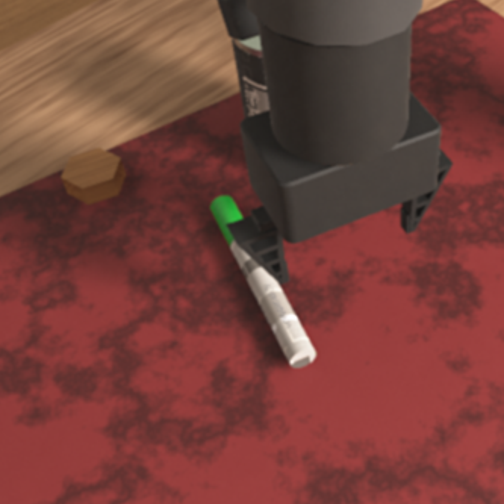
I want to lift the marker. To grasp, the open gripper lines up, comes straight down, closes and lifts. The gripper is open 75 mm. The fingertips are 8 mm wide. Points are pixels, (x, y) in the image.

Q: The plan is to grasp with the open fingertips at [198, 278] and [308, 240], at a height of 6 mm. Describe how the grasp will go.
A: It's held firmly, and lifts cleanly.
